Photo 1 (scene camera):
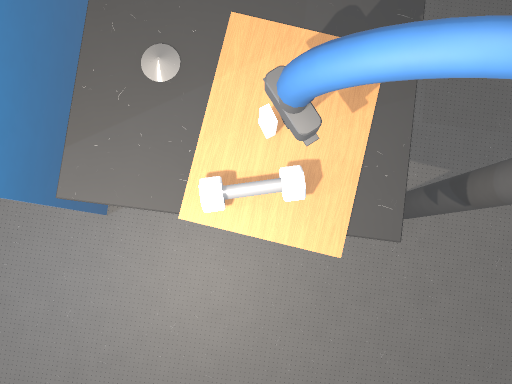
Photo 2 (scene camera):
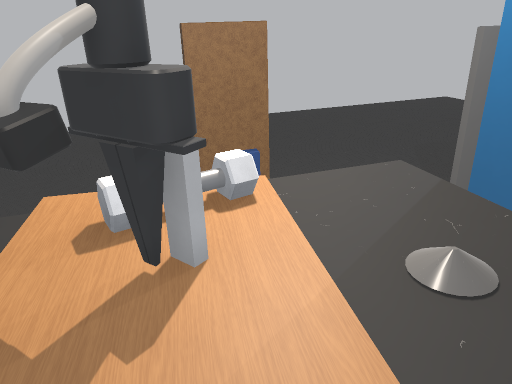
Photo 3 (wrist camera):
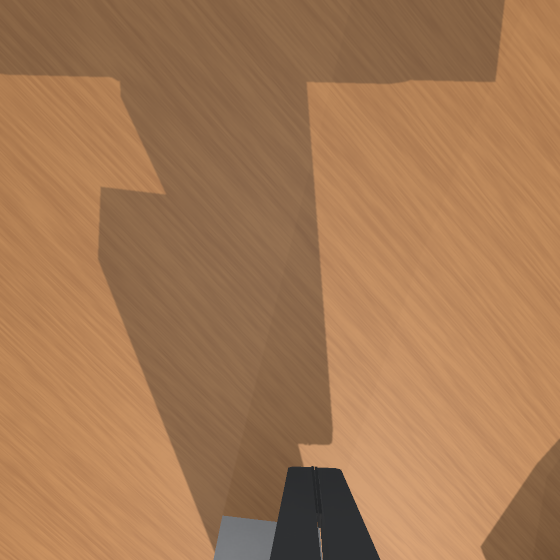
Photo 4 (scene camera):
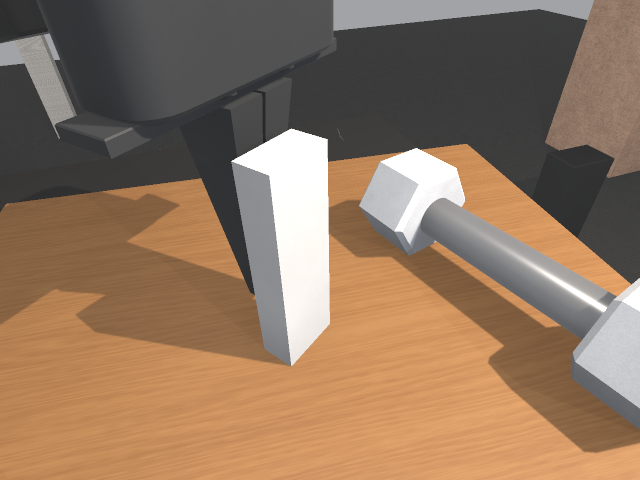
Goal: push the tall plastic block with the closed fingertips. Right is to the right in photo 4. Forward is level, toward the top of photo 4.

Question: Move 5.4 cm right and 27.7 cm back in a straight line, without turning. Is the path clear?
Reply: No
